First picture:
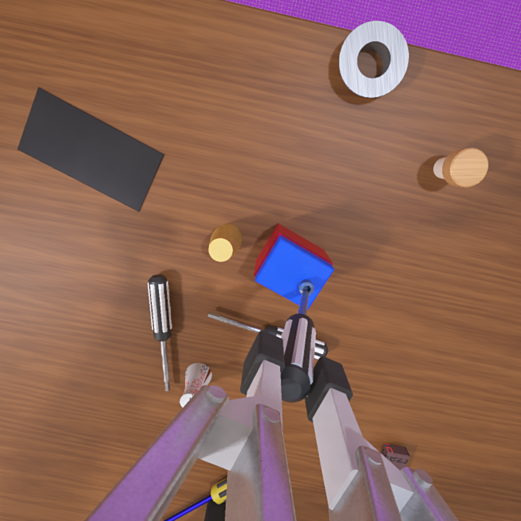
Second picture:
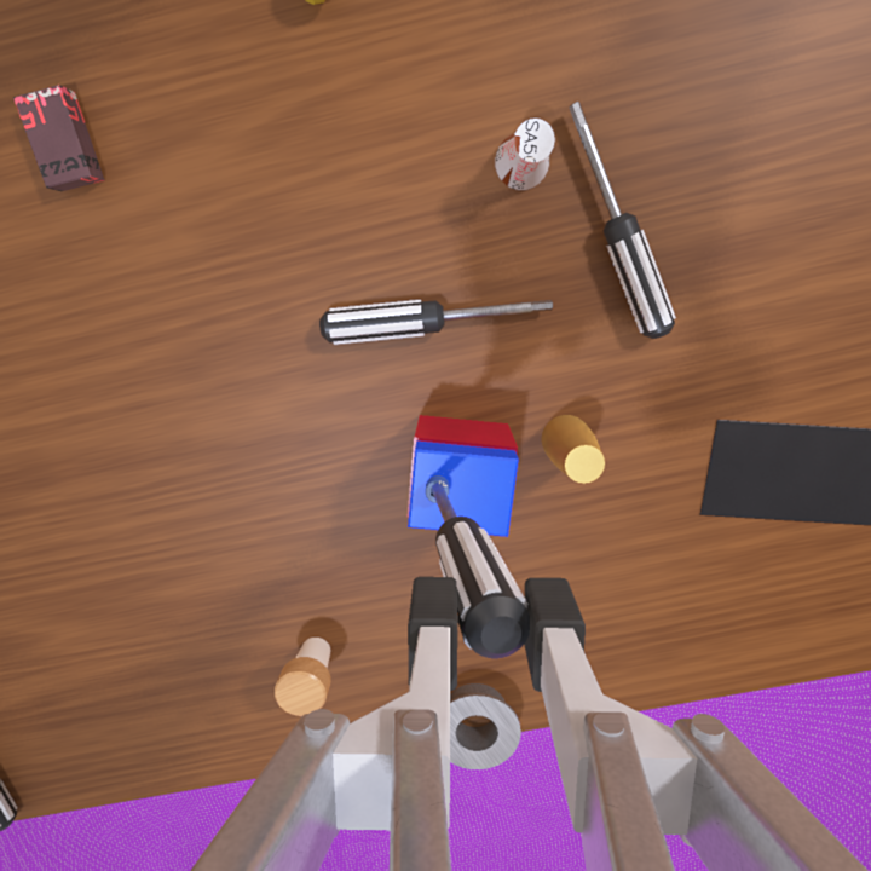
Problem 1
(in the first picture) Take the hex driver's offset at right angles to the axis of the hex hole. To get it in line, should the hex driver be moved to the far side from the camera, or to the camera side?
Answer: To the camera side, 1.8 mm.

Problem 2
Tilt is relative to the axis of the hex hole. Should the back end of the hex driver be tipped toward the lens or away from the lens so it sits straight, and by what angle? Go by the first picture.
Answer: Away from the lens, 4°

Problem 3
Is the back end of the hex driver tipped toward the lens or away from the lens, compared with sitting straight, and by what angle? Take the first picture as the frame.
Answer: Toward the lens, 4°

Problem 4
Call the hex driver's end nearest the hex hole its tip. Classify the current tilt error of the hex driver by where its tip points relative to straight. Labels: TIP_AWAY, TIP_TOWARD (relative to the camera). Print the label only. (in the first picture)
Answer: TIP_AWAY

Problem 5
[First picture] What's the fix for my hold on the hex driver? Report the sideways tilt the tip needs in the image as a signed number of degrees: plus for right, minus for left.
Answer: -8°

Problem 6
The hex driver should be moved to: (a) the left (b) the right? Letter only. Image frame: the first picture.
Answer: b

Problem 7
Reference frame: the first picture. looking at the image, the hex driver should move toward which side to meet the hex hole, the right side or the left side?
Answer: the right side
